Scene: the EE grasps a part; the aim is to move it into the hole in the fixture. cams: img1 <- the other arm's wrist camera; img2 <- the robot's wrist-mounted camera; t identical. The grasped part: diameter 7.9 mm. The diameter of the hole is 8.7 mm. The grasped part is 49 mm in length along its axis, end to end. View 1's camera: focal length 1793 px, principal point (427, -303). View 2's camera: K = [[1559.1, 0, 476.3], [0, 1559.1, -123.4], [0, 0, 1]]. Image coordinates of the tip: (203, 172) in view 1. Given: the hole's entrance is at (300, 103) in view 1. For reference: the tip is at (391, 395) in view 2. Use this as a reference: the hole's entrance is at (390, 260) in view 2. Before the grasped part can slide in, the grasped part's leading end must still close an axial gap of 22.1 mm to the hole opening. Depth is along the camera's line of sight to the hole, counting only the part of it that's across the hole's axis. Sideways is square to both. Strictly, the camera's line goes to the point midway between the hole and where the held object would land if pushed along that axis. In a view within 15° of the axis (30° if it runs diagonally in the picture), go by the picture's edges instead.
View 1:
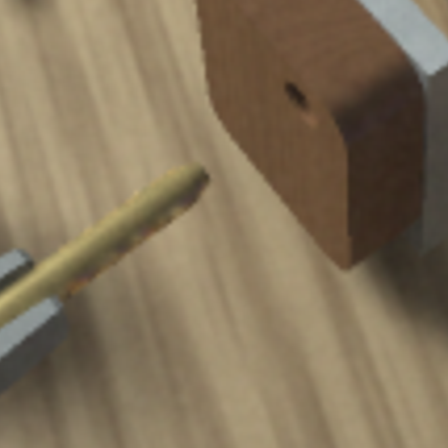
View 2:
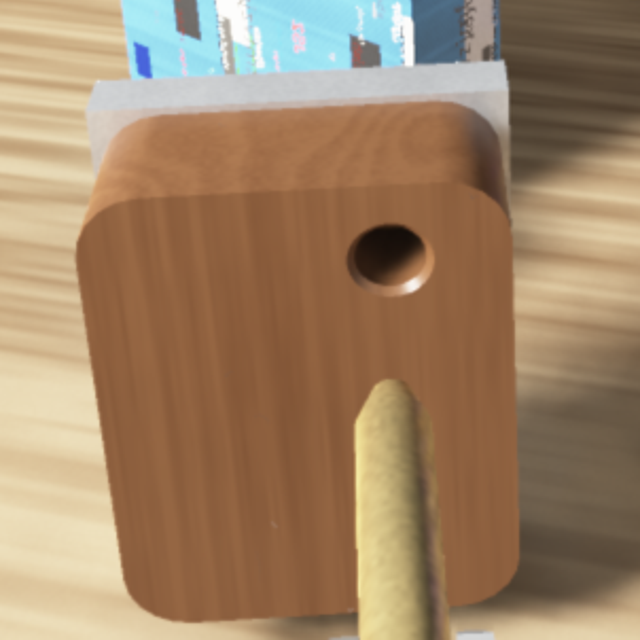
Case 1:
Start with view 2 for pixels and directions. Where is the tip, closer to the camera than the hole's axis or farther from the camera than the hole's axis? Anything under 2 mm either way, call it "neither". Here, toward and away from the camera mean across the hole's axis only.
neither
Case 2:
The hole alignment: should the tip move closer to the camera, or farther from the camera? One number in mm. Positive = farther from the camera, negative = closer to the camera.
-1
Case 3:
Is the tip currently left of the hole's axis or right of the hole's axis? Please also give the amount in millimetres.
0 mm
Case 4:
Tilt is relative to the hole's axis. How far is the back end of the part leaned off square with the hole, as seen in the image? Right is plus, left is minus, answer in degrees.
2°
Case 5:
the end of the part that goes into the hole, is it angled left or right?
left
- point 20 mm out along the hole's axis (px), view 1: (212, 162)
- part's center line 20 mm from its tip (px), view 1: (112, 238)
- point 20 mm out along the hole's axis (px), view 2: (390, 373)
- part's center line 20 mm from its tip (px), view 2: (399, 542)
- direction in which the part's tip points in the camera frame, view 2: [-0.09, -0.38, 0.92]
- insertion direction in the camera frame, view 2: [-0.05, -0.38, 0.92]
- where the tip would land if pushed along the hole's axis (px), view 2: (391, 267)
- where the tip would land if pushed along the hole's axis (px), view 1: (300, 106)
